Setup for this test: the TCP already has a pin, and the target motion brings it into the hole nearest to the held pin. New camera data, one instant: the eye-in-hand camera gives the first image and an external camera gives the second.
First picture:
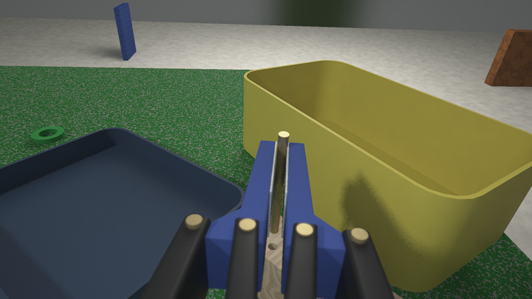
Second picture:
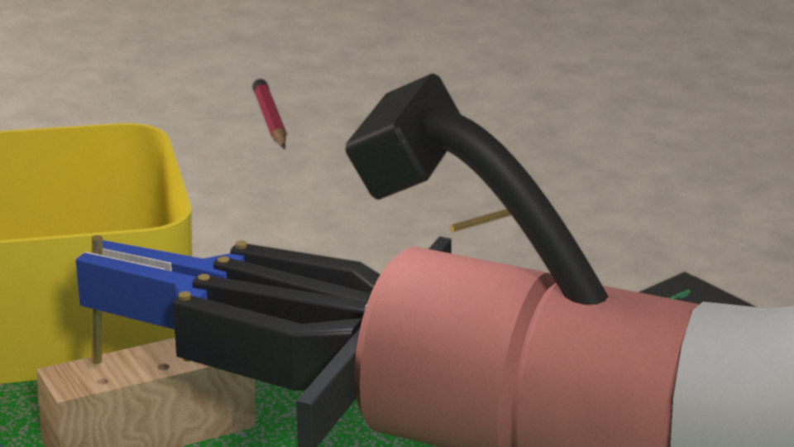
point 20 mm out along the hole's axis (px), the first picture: (274, 217)
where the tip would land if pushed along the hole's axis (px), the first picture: (273, 242)
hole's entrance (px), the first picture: (272, 246)
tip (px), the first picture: (274, 230)
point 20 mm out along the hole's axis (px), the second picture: (100, 339)
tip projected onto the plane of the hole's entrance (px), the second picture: (97, 379)
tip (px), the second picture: (96, 361)
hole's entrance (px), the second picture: (102, 381)
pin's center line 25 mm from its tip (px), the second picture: (96, 309)
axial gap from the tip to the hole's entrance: 0.9 cm
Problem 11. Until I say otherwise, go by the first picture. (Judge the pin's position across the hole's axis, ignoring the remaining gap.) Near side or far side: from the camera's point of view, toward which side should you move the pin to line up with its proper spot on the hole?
Near side
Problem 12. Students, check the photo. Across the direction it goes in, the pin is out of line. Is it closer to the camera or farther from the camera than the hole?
Farther
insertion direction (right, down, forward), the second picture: [-0.04, 0.89, 0.45]
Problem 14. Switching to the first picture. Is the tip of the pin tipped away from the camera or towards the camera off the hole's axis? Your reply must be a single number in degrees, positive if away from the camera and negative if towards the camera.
2.7
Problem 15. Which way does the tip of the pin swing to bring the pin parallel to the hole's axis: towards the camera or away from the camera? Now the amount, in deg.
2.7° towards
